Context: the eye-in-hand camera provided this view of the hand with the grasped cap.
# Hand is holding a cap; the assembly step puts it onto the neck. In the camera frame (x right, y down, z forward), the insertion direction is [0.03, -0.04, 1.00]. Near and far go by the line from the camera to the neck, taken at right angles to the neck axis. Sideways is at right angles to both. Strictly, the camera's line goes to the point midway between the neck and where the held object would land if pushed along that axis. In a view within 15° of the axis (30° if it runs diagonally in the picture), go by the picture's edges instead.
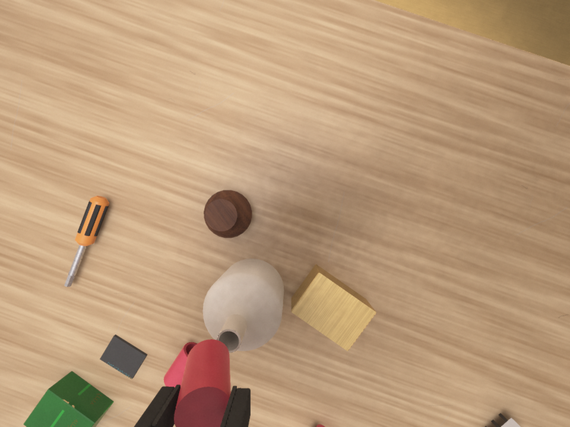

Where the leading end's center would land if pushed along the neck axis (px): (217, 342)
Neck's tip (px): (228, 341)
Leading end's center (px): (208, 358)
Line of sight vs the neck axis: 33°
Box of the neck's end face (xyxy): [216, 329, 241, 353]
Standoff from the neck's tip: 13.4 mm

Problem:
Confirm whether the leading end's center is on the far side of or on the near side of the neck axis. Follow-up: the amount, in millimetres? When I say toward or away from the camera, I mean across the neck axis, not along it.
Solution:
Far side, 3.1 mm
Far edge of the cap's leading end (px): (199, 377)
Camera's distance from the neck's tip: 14.4 cm
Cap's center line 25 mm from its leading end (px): (204, 403)

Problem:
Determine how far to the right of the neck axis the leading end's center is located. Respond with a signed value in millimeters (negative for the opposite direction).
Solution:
-5.1
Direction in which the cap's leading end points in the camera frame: [-0.25, -0.06, 0.97]
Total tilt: 16°
